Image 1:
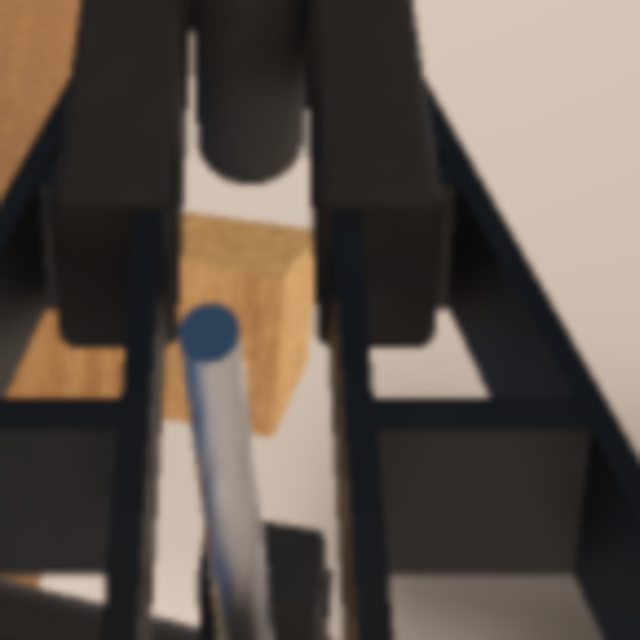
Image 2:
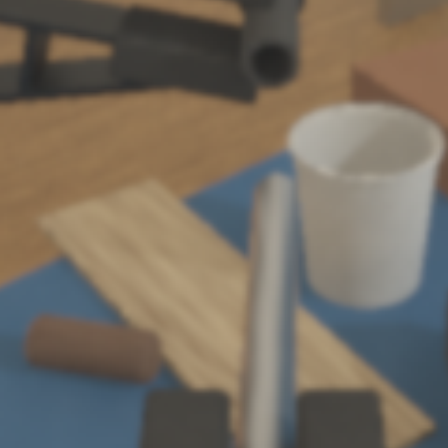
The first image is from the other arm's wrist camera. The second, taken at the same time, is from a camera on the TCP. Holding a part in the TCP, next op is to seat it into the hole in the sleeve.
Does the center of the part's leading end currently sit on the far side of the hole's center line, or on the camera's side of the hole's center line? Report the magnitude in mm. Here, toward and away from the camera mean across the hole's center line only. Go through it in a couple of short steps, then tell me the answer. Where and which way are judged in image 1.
Image 1: tip at (209, 332), hole at (250, 139)
Image 2: tip at (276, 194), hole at (271, 64)
Let g be the gap along the axis, d the offset away from image 1's camera, and s the offset to the right in image 1
s ≈ -4.4 mm
In image 1 it looks 16.7 mm out along the axis: 0.6 g - 0.8 d - 0.02 s = 16.7
In image 2 it looks 0.8 mm across the axis (right is positive): 0.98 d + 0.21 s = 0.8
Solving: g = 30.0 mm, d = 1.8 mm
So: 1.8 mm to the far side

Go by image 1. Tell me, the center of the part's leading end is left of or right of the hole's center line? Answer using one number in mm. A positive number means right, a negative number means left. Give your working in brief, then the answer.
Tip at (209, 332), hole at (250, 139)
Gap along the axis ≈ 29.8 mm
Pushed straight in, it lands at (199, 125)
Its miss has a component of 50.3 px left
Scale that way ≈ 11.41 px/mm
Offset = 50.3 / 11.41 = 4.4 mm
So: -4.4

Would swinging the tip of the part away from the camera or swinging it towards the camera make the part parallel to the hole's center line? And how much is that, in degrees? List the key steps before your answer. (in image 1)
Tip at (209, 332)
50 mm back along its center line: (244, 624)
If it were straight, that would be at (221, 606)
The difference has a component of 19.6 px towards the camera
At about 10.43 px/mm, that's 19.6 / 10.43 = 1.9 mm
Its rear end leans asin(1.9 / 50) = 2° that way, so its tip points away from the camera
So: 2° towards

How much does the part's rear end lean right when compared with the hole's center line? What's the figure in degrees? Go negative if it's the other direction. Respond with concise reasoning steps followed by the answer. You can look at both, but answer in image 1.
Tip at (209, 332)
50 mm back along its center line: (244, 624)
If it were straight, that would be at (221, 606)
The difference has a component of 22.3 px right
At about 8.99 px/mm, that's 22.3 / 8.99 = 2.5 mm
Its rear end leans asin(2.5 / 50) = 3° that way, so its tip points left
So: 3

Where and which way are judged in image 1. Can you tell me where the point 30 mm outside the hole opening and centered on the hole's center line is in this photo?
(255, 348)

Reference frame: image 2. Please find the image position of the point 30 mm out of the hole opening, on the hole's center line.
(271, 165)

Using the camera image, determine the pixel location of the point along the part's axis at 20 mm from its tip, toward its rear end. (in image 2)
(272, 276)

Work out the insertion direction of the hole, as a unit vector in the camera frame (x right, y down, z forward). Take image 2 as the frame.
[-0.02, -0.35, 0.94]

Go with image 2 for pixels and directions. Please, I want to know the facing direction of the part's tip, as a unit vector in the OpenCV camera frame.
[0.01, -0.30, 0.96]

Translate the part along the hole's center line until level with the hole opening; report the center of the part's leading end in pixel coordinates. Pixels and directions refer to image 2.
(276, 90)

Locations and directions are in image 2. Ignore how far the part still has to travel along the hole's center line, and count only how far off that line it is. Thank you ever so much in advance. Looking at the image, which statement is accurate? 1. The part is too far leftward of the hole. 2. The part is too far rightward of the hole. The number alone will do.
2

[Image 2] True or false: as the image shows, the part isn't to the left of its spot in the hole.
True
